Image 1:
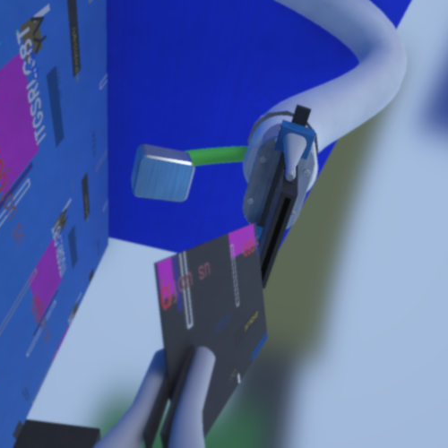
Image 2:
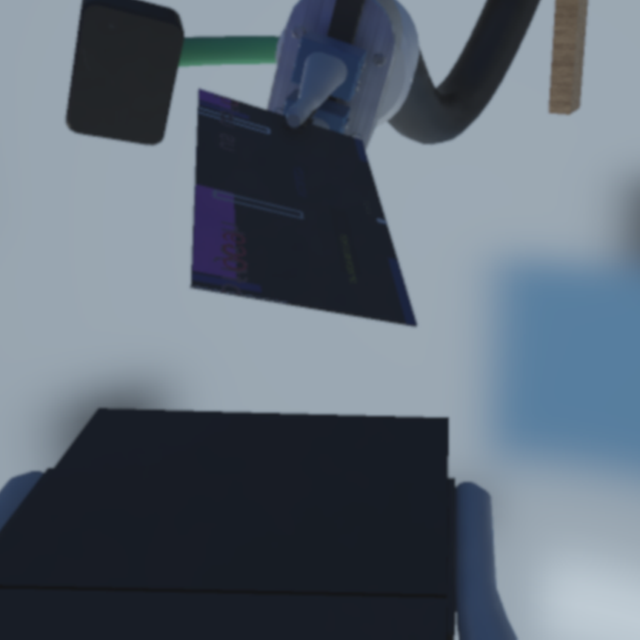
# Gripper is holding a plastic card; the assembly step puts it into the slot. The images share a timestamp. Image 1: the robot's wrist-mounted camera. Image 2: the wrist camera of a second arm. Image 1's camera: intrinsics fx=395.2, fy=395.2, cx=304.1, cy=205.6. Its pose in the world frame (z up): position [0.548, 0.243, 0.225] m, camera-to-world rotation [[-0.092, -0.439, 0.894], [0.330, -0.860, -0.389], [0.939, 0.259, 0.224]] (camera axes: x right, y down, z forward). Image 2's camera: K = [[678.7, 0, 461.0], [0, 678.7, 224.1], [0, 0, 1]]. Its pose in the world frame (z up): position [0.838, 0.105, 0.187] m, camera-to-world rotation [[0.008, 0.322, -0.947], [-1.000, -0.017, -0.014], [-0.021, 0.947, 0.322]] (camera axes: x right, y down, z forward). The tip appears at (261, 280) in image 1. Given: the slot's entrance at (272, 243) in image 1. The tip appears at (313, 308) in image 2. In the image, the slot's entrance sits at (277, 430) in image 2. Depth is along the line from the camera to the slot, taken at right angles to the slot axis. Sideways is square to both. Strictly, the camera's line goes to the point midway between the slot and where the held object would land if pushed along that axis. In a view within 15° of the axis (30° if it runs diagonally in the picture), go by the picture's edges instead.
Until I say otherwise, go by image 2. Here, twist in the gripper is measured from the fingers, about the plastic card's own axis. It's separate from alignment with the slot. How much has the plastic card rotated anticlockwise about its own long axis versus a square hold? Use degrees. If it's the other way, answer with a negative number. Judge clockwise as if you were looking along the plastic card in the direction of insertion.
6

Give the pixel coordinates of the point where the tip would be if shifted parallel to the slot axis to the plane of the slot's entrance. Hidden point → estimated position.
(273, 415)

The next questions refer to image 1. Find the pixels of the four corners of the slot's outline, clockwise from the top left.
(285, 197), (291, 198), (261, 284), (256, 283)

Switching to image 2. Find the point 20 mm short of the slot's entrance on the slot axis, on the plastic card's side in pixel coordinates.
(300, 364)

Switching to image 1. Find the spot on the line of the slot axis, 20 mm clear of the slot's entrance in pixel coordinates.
(270, 263)

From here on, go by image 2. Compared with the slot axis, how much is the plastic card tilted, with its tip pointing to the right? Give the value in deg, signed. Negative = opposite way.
20

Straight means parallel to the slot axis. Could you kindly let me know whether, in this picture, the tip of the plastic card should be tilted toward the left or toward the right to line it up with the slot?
The tip should be tilted toward the left.

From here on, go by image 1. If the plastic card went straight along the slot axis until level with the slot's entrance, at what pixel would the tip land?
(266, 240)

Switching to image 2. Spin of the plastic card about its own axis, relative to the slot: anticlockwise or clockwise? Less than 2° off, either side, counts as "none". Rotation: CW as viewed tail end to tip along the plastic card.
anticlockwise

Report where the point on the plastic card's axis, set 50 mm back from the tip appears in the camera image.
(294, 181)

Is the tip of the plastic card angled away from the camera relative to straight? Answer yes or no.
yes

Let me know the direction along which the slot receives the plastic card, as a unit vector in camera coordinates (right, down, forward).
[0.01, 0.40, -0.92]

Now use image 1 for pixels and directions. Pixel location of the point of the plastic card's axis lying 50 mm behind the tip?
(221, 319)

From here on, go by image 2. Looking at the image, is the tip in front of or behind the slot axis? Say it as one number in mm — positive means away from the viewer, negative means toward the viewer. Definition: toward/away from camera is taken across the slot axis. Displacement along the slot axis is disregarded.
-3.1

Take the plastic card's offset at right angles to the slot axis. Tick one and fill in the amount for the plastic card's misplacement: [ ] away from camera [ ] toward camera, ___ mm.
Toward camera, 3.1 mm
